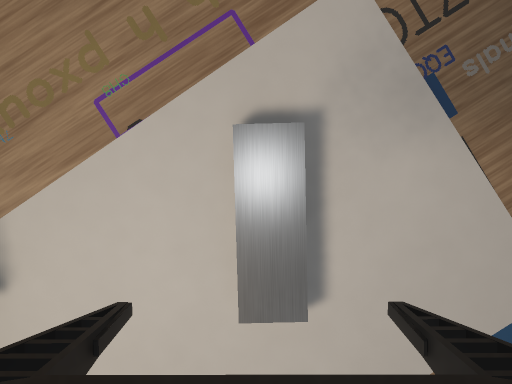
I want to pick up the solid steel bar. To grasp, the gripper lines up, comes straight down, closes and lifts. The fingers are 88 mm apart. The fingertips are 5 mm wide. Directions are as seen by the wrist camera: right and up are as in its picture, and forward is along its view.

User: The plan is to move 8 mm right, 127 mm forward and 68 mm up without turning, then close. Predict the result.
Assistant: It swings in the fingers, since they grip too far from its center of mass.

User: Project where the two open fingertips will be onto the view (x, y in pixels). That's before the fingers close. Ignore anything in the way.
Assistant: [202, 148] and [339, 148]

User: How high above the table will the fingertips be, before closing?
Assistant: 14 mm

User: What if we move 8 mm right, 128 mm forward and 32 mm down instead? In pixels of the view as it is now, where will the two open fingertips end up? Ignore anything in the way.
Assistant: [202, 303] and [338, 302]

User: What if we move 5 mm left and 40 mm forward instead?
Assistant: [148, 283] and [348, 283]

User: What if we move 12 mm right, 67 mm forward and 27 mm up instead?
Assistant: [195, 218] and [370, 217]

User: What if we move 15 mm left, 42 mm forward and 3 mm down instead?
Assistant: [125, 289] and [323, 289]

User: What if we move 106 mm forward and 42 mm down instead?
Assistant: [184, 330] and [331, 329]
